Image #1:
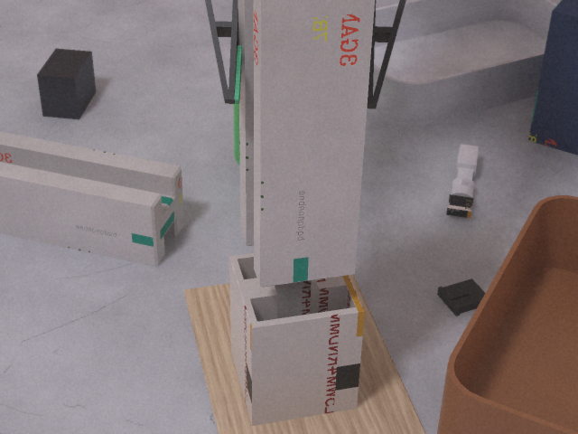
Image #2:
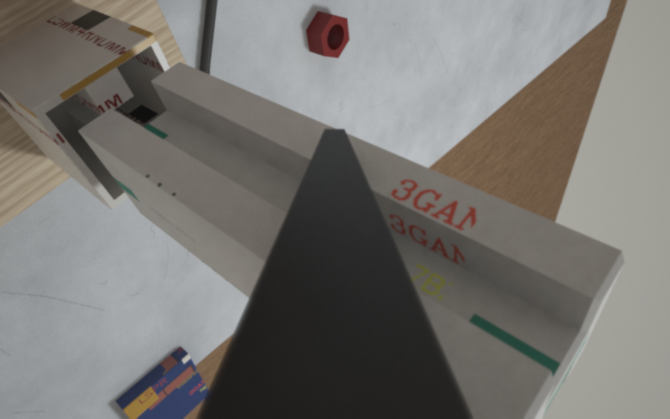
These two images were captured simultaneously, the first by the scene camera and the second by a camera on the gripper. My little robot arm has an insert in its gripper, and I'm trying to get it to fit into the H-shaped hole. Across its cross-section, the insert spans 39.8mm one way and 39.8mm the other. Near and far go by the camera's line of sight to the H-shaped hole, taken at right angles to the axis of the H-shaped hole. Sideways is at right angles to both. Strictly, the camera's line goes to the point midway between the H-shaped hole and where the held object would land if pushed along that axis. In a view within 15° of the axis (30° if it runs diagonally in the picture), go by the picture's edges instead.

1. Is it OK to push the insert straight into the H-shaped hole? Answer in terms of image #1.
Yes. It's lined up and straight, so push it straight in.

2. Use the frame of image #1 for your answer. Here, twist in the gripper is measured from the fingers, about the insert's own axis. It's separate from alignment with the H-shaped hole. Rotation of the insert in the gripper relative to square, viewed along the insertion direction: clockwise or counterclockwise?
Counterclockwise

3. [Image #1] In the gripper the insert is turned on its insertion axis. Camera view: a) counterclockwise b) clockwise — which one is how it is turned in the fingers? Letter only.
a
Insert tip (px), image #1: (296, 253)
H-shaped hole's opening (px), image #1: (294, 282)
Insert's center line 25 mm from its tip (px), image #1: (297, 205)
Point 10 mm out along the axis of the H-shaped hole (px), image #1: (295, 264)
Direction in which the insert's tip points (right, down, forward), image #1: [-0.01, 0.80, 0.59]
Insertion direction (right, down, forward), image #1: [-0.01, 0.80, 0.60]
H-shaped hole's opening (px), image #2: (131, 125)
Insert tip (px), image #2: (157, 139)
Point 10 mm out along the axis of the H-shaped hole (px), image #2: (146, 134)
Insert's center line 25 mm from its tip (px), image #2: (199, 164)
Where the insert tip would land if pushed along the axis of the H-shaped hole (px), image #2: (133, 124)
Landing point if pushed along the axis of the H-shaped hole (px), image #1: (295, 283)

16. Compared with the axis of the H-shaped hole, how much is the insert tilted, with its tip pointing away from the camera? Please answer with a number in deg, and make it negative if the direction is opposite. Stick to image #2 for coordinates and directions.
0
